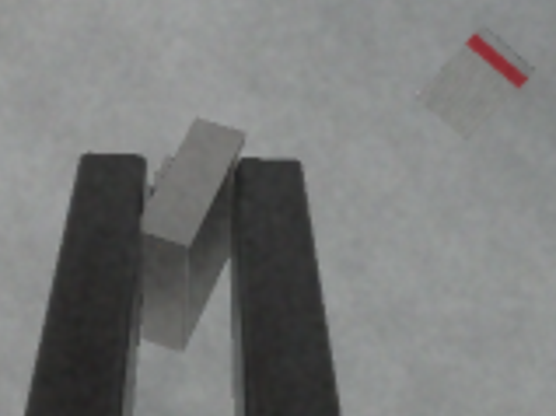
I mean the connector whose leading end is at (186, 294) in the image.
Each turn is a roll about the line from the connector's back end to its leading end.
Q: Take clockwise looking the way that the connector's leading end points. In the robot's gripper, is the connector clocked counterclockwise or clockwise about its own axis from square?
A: Clockwise

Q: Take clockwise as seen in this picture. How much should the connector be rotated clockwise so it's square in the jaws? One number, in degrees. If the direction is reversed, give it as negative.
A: -20
